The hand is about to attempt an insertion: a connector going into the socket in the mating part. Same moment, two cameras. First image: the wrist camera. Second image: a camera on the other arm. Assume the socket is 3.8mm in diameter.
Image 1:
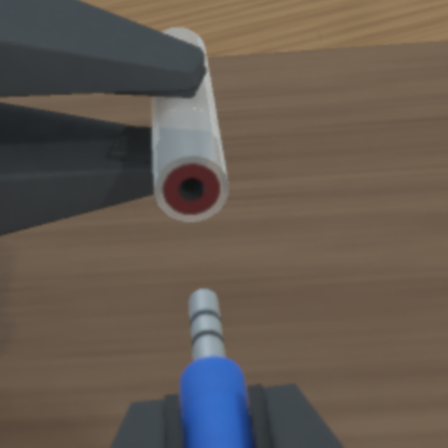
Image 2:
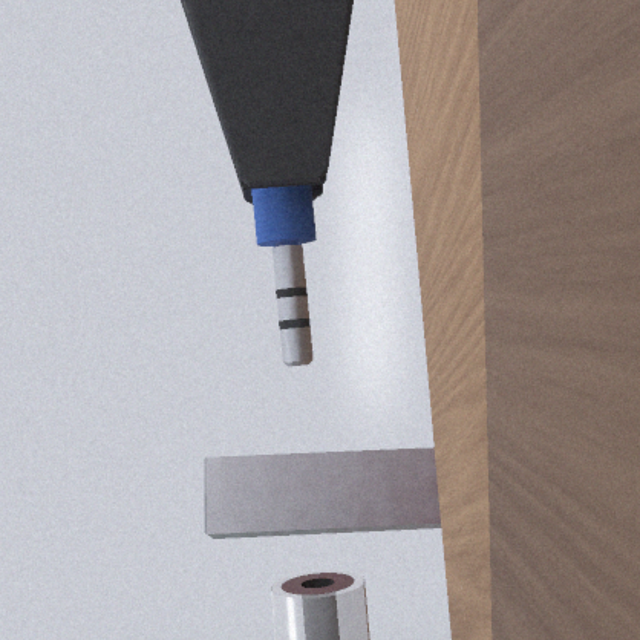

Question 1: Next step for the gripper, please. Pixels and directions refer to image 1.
It's lined up and straight, so push it straight in.
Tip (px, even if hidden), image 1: [203, 299]
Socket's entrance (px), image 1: [191, 189]
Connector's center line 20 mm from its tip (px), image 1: [216, 426]
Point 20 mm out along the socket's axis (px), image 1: [200, 276]
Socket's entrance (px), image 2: [317, 583]
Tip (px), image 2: [298, 365]
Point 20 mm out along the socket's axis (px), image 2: [302, 405]
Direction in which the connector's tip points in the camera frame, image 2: [0.10, 0.99, -0.03]
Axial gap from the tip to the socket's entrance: 24.5 mm
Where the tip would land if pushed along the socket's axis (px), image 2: [317, 583]
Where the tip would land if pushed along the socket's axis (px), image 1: [191, 189]
